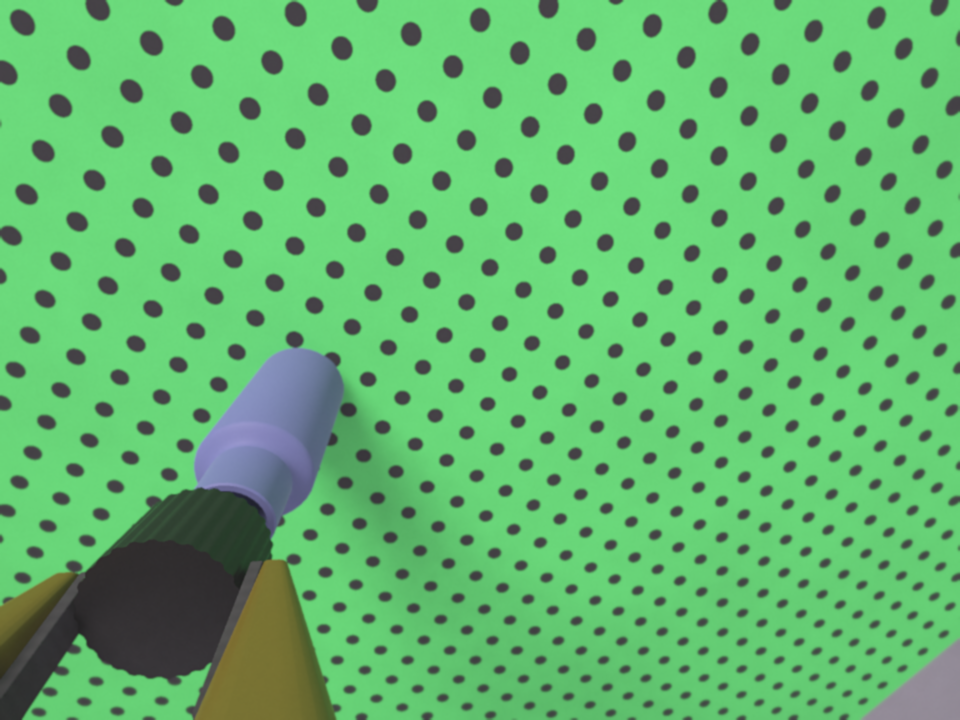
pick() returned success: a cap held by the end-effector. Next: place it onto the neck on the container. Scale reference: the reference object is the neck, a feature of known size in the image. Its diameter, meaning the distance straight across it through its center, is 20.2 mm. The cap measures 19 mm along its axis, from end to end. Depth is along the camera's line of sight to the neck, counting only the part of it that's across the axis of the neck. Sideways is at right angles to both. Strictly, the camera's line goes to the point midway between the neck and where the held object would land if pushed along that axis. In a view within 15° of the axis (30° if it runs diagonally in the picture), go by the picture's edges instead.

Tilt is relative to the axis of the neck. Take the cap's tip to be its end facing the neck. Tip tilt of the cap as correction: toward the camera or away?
As correction, the tip should be tilted 9° toward the camera.
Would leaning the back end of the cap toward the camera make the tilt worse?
Yes
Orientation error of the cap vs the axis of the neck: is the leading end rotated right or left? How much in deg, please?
4° right
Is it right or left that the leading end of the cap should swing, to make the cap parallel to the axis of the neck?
left
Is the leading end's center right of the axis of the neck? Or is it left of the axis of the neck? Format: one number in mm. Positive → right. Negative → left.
-2
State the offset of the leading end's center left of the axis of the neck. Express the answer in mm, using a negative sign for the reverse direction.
2
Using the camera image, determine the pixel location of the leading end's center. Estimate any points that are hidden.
[205, 547]
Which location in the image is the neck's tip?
[228, 522]
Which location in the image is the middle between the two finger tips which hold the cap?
[178, 577]
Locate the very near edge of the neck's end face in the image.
[246, 489]
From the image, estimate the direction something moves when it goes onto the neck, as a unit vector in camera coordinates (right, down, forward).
[-0.10, -0.36, 0.93]
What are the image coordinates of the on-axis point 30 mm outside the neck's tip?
[165, 641]
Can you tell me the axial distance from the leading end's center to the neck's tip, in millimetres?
8
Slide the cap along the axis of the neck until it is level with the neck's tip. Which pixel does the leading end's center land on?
[220, 521]
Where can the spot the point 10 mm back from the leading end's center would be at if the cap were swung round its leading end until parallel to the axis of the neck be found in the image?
[184, 585]
